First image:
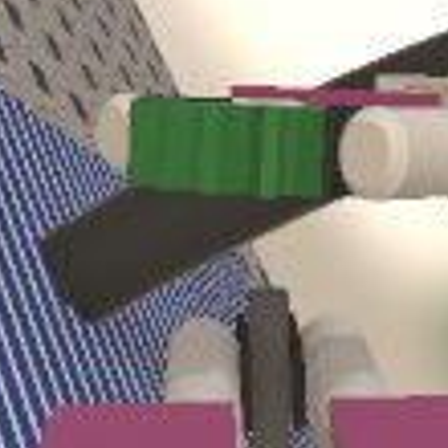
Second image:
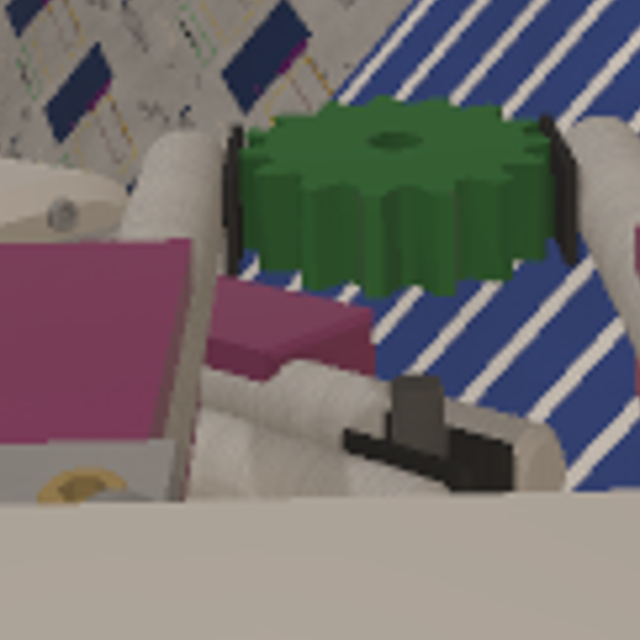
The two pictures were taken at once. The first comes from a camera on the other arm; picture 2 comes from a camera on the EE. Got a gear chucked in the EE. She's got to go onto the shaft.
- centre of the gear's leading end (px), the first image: [254, 185]
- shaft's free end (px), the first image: [267, 292]
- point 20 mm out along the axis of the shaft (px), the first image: [264, 145]
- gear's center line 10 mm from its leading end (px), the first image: [258, 107]
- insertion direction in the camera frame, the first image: [0.03, 0.98, 0.18]
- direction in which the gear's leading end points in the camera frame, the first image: [-0.04, 1.00, 0.06]
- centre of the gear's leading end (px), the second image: [397, 234]
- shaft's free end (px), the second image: [415, 382]
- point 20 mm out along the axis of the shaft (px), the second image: [402, 195]
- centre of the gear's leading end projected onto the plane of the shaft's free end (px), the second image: [407, 374]
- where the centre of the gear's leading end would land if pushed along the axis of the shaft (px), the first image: [257, 298]
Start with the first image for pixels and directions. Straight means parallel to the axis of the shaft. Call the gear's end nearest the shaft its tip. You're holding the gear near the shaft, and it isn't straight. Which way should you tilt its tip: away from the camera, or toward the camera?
away
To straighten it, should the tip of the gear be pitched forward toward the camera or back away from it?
The tip should be pitched back away from the camera.
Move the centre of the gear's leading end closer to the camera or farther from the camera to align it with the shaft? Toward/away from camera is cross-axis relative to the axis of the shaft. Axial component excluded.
farther
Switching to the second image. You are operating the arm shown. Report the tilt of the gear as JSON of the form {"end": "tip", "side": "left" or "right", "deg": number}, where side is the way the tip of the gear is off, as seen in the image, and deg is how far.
{"end": "tip", "side": "left", "deg": 2.3}
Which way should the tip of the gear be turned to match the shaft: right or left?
Right
